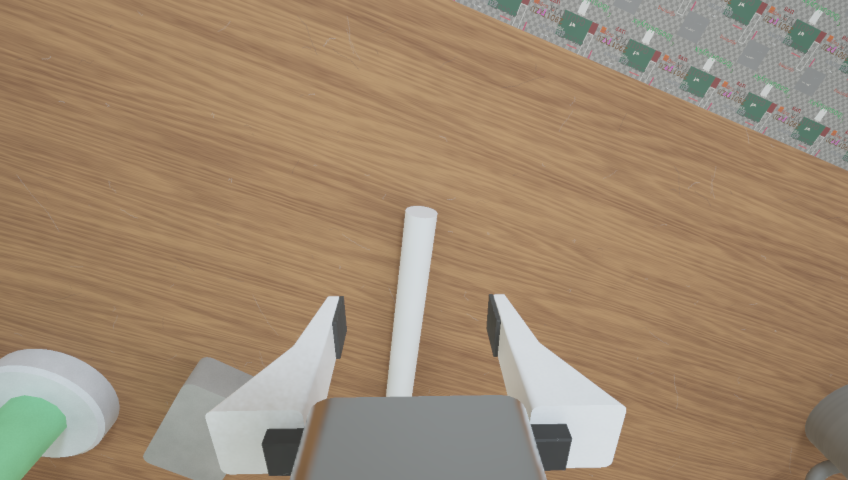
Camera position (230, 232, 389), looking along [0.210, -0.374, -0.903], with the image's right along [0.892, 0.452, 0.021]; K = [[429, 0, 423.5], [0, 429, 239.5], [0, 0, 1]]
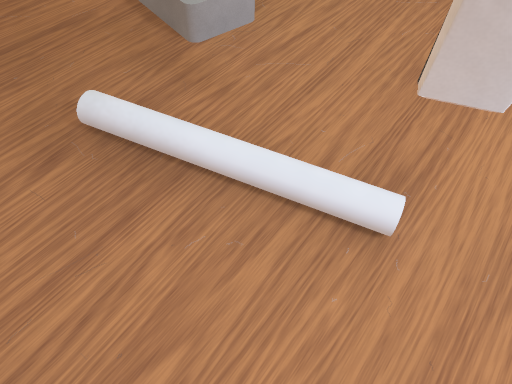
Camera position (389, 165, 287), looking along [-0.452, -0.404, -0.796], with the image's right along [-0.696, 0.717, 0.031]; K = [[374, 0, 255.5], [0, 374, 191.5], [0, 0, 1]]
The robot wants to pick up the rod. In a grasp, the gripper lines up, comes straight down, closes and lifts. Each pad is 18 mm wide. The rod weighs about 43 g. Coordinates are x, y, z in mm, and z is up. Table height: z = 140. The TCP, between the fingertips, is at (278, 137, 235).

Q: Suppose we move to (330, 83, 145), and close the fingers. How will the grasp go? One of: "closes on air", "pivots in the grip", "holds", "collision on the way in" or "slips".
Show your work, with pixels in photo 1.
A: Open fingertips: (403, 322) and (492, 321)
Their height above the table: 5 mm
Way in: a finger hits the rod at (403, 345).
Answer: collision on the way in

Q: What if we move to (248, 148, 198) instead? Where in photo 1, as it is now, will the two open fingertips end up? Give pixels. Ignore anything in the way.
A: (308, 229) and (434, 228)

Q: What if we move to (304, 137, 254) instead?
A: (397, 364) and (548, 361)

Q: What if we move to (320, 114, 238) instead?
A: (409, 385) and (540, 383)

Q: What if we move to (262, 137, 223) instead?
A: (316, 285) and (453, 283)

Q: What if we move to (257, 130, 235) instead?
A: (294, 305) and (437, 304)

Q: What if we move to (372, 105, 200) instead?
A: (484, 378) and (589, 376)

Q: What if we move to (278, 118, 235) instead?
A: (329, 343) and (466, 342)

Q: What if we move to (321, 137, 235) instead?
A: (433, 347) and (568, 345)
